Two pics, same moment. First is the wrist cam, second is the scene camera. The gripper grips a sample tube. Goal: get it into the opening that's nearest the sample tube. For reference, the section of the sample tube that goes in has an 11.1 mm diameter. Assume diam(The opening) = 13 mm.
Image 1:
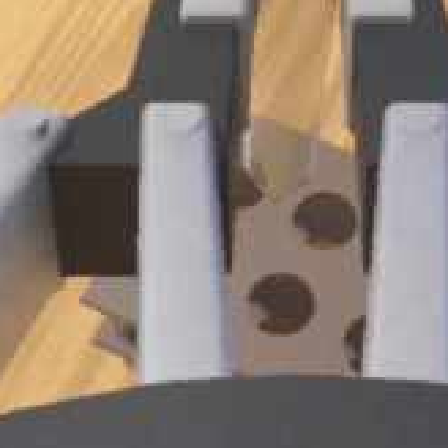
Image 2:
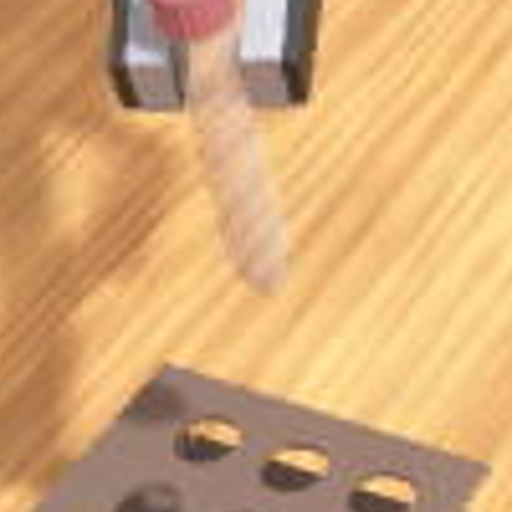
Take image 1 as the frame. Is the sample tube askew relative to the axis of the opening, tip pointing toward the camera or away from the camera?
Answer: toward

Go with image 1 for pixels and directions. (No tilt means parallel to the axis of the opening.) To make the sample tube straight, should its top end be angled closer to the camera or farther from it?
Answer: It should be angled closer to the camera.

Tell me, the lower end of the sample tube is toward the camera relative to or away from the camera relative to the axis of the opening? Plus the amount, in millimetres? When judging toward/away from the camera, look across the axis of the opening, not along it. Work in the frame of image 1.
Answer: toward, 2 mm

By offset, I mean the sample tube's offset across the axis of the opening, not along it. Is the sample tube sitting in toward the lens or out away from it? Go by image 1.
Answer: in

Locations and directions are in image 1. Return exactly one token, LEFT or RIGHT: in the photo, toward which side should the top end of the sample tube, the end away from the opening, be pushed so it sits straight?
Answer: LEFT

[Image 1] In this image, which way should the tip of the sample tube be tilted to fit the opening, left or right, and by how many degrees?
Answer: Right, 4 degrees
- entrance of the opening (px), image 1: (281, 303)
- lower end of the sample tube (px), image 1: (276, 196)
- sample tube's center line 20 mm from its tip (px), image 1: (283, 124)
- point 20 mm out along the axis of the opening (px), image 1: (280, 253)
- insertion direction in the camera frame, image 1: [0.00, 0.64, 0.77]
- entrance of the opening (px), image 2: (292, 467)
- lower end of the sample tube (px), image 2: (269, 294)
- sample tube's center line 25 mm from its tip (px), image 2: (243, 194)
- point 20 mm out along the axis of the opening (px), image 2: (280, 391)
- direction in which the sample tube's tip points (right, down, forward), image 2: [0.08, 0.81, 0.58]
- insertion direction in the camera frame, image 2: [0.02, 0.84, 0.54]
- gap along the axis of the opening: 43 mm
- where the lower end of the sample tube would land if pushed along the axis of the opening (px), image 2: (295, 461)
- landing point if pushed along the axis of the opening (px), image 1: (279, 312)
